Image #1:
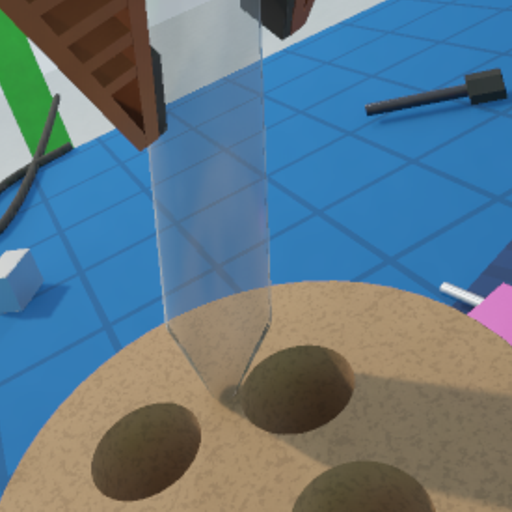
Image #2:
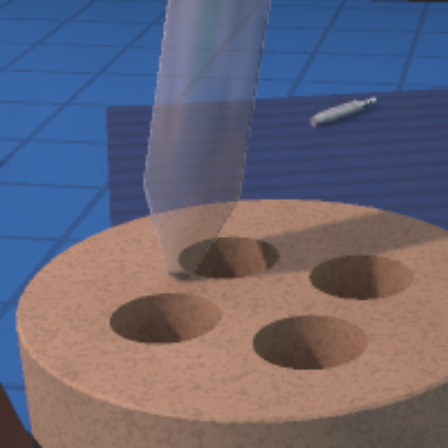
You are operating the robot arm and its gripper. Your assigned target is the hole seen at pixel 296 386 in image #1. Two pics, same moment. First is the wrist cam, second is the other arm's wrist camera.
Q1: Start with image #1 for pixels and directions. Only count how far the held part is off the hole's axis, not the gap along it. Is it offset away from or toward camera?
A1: Away
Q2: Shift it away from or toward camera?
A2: Toward
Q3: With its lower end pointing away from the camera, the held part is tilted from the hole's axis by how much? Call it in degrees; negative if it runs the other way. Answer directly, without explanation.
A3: 6.1
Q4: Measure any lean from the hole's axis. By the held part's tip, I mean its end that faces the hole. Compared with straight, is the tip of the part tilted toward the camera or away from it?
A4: The tip is tilted 6.1° away from the camera.
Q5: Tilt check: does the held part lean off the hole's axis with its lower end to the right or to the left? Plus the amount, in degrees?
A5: Left, 14.7 deg
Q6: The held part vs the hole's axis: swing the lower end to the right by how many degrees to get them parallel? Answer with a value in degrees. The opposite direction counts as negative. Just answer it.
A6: 14.7
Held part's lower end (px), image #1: (222, 391)
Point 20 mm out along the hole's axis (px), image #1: (269, 315)
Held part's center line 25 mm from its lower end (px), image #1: (217, 304)
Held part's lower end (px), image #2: (179, 275)
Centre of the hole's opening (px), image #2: (229, 256)
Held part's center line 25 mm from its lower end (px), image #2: (193, 178)
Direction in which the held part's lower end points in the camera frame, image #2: [-0.18, 0.94, 0.28]
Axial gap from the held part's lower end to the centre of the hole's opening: 1.0 mm
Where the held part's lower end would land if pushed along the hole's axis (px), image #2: (179, 278)
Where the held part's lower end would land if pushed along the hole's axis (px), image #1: (224, 394)
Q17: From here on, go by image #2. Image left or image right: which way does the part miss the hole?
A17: Image left
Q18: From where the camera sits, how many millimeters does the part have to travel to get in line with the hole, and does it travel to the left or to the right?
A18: 13.1 mm, to the right
